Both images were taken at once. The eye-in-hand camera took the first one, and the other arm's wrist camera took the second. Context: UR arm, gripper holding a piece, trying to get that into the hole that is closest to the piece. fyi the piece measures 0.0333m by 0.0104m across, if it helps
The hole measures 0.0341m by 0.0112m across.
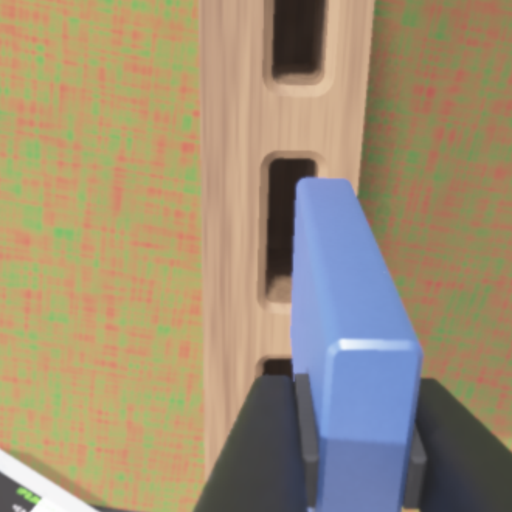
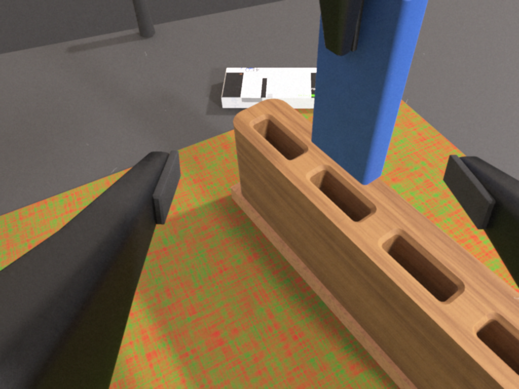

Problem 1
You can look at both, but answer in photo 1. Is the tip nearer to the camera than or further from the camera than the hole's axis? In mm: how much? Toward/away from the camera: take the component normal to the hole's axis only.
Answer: 2.3 mm nearer
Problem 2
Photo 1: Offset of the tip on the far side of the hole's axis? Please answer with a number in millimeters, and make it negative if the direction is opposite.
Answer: -2.3
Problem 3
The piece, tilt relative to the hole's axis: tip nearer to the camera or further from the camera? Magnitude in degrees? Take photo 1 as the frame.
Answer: 0°
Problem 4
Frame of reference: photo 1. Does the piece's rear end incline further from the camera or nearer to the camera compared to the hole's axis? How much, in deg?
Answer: 0°
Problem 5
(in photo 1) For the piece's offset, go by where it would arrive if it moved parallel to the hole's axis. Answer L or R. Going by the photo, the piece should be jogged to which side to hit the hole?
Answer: L
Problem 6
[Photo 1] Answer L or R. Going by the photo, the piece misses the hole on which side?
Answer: R
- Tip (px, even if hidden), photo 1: (319, 263)
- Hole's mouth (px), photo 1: (291, 236)
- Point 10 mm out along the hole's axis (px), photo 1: (292, 249)
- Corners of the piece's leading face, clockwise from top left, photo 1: (300, 180), (348, 181), (336, 338), (293, 337)
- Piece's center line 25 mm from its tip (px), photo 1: (329, 311)
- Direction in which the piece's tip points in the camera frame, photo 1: [0.01, -0.52, 0.85]
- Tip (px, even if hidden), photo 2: (344, 157)
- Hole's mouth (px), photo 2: (339, 192)
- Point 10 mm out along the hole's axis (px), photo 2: (342, 178)
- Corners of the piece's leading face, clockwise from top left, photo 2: (311, 141), (327, 132), (380, 175), (364, 185)
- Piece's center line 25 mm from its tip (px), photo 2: (352, 111)
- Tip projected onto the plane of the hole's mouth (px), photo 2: (337, 200)
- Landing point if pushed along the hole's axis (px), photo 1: (310, 222)
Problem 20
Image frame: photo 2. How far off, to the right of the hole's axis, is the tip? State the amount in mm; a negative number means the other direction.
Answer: -0.4
